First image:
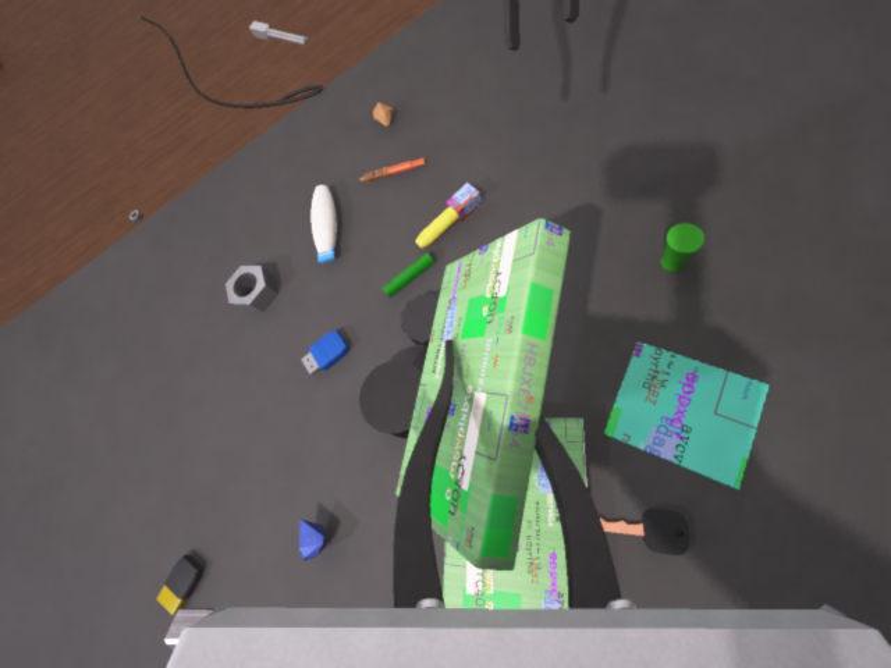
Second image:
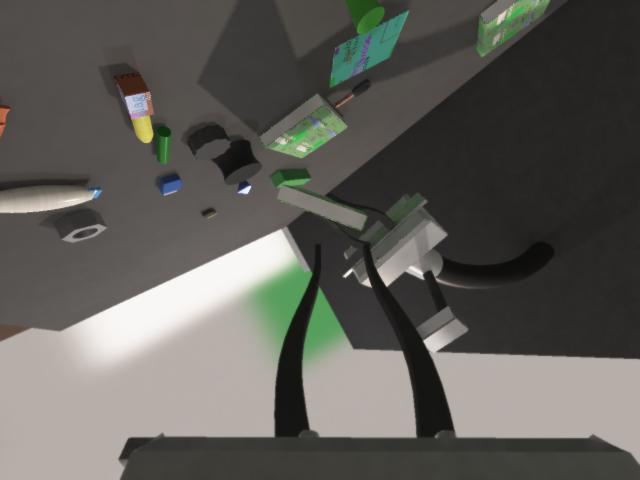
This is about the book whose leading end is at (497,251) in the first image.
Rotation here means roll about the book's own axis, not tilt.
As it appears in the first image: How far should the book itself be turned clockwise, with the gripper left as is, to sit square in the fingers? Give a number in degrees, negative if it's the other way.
-23.4
